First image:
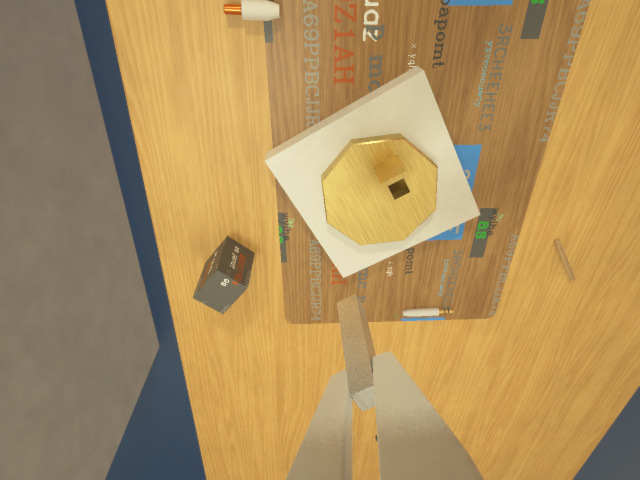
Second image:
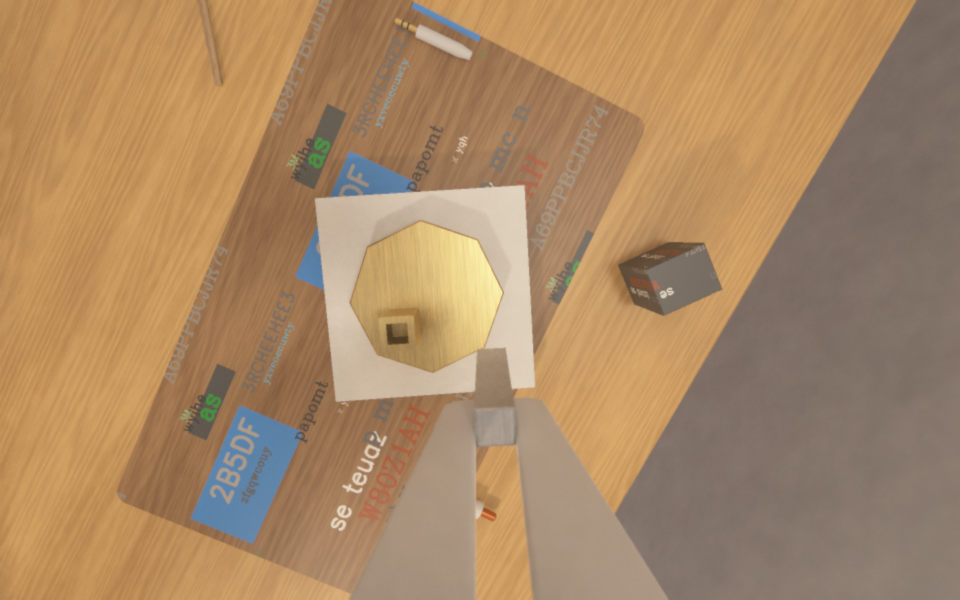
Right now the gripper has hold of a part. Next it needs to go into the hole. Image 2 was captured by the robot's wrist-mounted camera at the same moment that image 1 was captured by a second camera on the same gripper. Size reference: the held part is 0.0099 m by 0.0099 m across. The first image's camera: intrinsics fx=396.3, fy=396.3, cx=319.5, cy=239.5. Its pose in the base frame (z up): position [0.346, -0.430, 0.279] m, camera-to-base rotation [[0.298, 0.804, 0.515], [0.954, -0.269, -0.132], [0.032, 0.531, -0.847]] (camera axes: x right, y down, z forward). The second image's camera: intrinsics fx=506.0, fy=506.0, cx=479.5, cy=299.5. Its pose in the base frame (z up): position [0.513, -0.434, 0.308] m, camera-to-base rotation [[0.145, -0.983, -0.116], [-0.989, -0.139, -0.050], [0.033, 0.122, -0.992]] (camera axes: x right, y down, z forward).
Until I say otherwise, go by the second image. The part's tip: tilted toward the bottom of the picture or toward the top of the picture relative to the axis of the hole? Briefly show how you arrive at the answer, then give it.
Tip at (492, 361)
50 mm back along its center line: (494, 420)
If it were straight, that would be at (503, 410)
The difference has a component of 10.0 px toward the bottom of the picture
At about 3.87 px/mm, that's 10.0 / 3.87 = 2.6 mm
Its tail end leans asin(2.6 / 50) = 3° that way, so its tip points toward the top of the picture
Final answer: Up
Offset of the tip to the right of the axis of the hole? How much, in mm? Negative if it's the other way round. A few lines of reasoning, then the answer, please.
Tip at (492, 361), hole at (397, 333)
Gap along the axis ≈ 78.6 mm
Pushed straight in, it lands at (483, 323)
Its miss has a component of 85.9 px to the right
Scale that way ≈ 2.0 px/mm
Offset = 85.9 / 2.0 = 43.0 mm
Final answer: 43.0
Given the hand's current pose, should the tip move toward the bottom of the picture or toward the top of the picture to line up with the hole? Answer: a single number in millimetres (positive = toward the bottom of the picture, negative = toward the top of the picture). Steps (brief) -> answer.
Tip at (492, 361), hole at (397, 333)
Gap along the axis ≈ 78.6 mm
Pushed straight in, it lands at (483, 323)
Its miss has a component of 9.7 px toward the top of the picture
Scale that way ≈ 1.97 px/mm
Offset = 9.7 / 1.97 = 4.9 mm
Final answer: 4.9
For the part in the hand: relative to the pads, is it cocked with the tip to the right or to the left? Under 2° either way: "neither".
neither
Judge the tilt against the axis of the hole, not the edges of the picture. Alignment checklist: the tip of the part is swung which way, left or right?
right
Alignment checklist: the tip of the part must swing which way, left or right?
left
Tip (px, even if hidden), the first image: (350, 304)
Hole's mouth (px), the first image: (399, 189)
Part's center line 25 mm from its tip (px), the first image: (357, 341)
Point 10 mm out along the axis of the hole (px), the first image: (402, 196)
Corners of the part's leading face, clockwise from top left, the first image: (338, 302), (354, 294), (363, 307), (346, 314)
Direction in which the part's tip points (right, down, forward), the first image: [-0.05, -0.47, 0.88]
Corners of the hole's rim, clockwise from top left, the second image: (385, 324), (407, 322), (408, 343), (387, 345)
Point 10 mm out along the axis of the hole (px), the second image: (394, 337)
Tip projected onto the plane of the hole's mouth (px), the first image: (338, 222)
